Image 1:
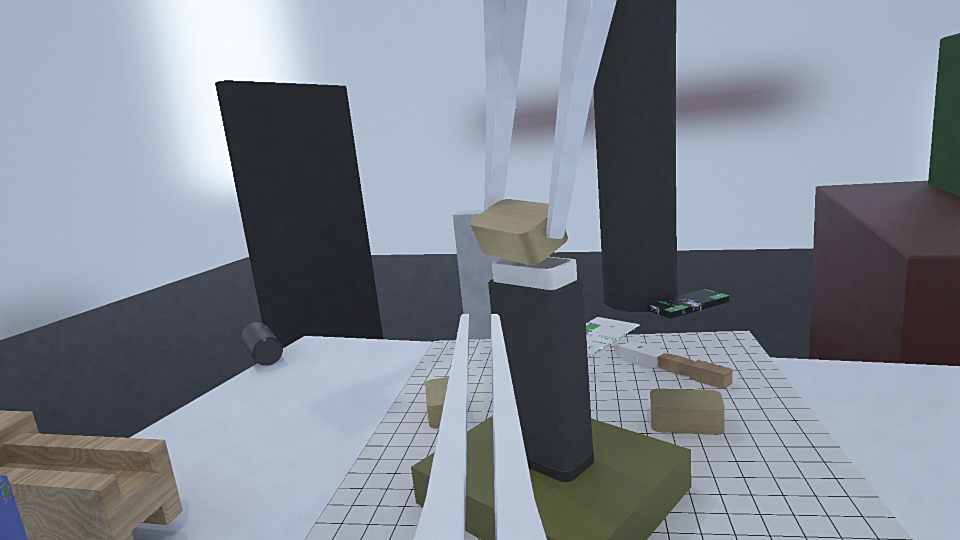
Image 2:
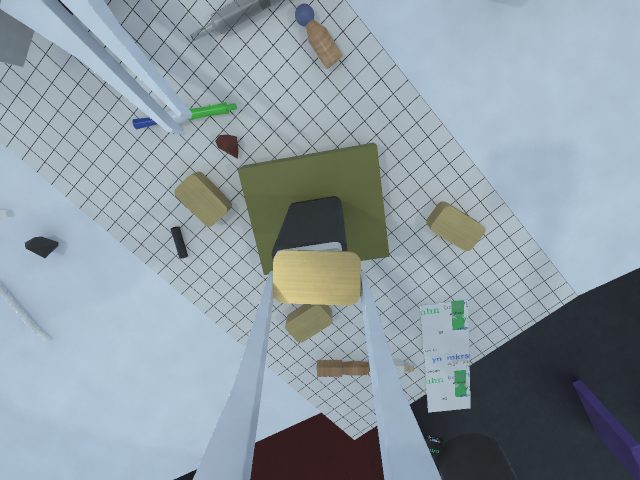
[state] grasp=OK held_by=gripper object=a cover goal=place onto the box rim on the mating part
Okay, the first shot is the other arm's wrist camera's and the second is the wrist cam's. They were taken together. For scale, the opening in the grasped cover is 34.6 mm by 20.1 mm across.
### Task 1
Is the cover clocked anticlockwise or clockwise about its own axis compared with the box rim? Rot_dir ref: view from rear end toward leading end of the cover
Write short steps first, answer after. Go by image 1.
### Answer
Across its leading end, its midline runs from (505, 259) to (541, 231)
Matched to the box rim, that would run from (508, 260) to (538, 231)
So it's rolled about 10° clockwise
So: clockwise

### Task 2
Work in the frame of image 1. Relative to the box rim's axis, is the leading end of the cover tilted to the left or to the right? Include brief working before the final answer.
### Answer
Leading end at (523, 245)
10 mm back along its center line: (515, 224)
If it were straight, that would be at (521, 221)
The difference has a component of 5.9 px to the left
At about 2.45 px/mm, that's 5.9 / 2.45 = 2.4 mm
Its rear end leans asin(2.4 / 10) = 14° that way, so its leading end points to the right
So: right

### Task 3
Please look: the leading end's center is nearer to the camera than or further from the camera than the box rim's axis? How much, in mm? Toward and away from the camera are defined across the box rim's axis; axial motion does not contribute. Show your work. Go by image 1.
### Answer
Image 1: leading end at (523, 245), box rim at (532, 261)
Image 2: leading end at (318, 274), box rim at (310, 269)
Let g be the gap along the axis, d the offset away from image 1's camera, and s the offset to the right in image 1
s ≈ -3.3 mm
In image 1 it looks 7.0 mm out along the axis: 0.97 g + 0.23 d = 7.0
In image 2 it looks 4.2 mm across the axis (right is positive): 0.83 d - 0.56 s = 4.2
Solving: g = 6.5 mm, d = 2.8 mm
So: further, 2.8 mm

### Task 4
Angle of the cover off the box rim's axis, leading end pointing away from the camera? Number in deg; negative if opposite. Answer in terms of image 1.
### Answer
16
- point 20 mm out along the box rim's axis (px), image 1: (529, 213)
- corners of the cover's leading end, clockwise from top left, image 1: (477, 252), (513, 226), (573, 237), (535, 267)
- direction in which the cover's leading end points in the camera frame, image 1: [0.35, 0.82, 0.45]
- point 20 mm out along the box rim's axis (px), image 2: (307, 289)
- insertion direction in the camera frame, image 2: [0.03, -0.35, 0.93]
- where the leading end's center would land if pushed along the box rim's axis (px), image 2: (318, 268)
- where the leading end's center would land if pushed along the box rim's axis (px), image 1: (524, 260)
